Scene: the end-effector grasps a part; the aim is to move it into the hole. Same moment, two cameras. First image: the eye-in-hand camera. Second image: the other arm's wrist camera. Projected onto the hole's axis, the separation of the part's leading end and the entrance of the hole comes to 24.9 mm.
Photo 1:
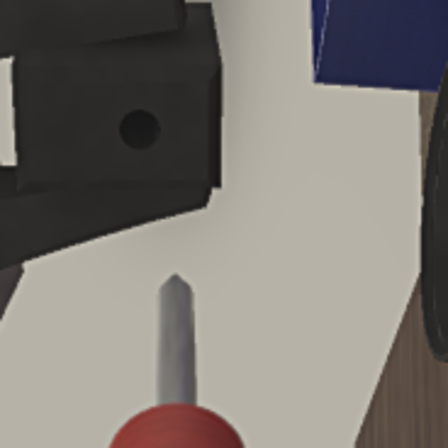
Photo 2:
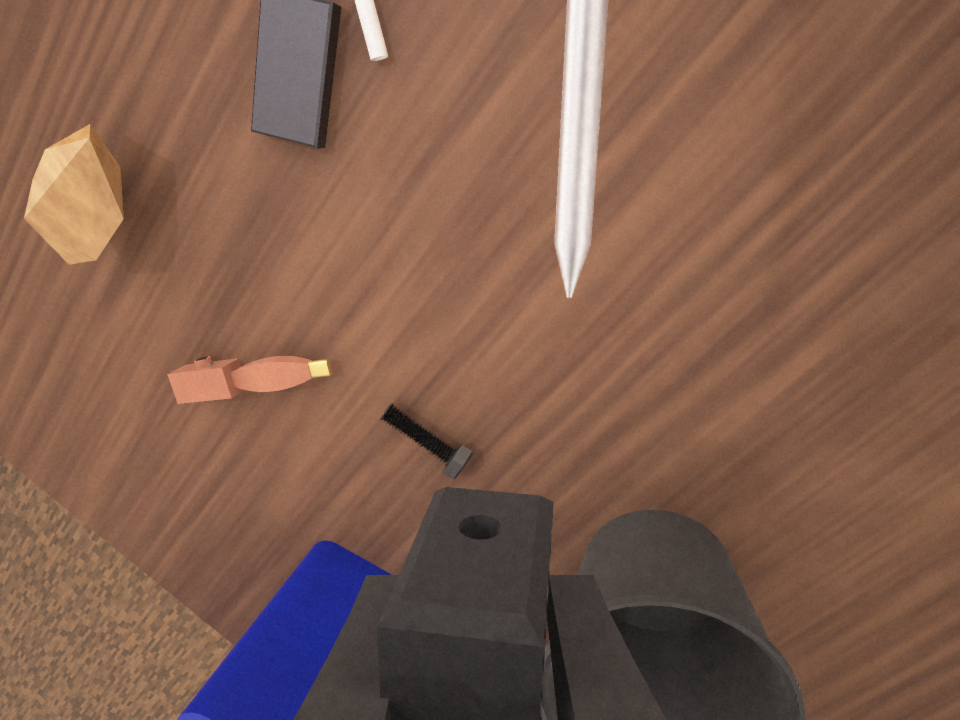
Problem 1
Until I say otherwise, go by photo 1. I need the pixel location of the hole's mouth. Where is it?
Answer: (139, 129)
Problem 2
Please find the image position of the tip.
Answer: (175, 276)
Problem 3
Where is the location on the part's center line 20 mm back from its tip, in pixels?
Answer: (176, 359)
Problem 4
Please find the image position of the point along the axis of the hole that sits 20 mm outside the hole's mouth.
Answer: (138, 184)
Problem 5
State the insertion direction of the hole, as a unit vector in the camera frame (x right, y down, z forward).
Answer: [-0.02, -0.41, 0.91]
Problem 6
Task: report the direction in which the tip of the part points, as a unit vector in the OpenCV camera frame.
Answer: [-0.01, -0.41, 0.91]
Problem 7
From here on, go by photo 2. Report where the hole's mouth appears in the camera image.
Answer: (480, 526)
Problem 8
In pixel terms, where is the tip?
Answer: (569, 297)
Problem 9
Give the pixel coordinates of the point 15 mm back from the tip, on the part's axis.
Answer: (579, 136)
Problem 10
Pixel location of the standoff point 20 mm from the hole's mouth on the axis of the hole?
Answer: (483, 350)
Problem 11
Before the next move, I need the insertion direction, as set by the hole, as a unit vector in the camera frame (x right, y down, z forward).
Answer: [-0.01, 0.95, 0.31]
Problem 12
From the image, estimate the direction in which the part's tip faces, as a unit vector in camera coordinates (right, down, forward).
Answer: [-0.01, 0.95, 0.32]
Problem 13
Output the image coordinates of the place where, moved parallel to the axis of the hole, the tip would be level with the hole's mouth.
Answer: (556, 515)
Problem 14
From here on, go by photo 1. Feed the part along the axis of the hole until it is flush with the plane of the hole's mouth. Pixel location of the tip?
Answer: (172, 197)
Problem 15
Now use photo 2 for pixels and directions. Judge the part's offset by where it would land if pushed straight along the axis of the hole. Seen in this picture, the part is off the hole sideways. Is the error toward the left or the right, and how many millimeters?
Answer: Toward the right, 8.3 mm
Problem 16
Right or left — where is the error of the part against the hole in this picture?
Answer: Right
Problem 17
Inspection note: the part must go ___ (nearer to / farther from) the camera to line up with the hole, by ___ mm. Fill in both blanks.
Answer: Nearer to, 3.0 mm
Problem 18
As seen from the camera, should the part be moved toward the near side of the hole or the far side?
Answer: near
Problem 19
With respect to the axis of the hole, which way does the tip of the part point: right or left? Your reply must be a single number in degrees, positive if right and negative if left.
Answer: 0
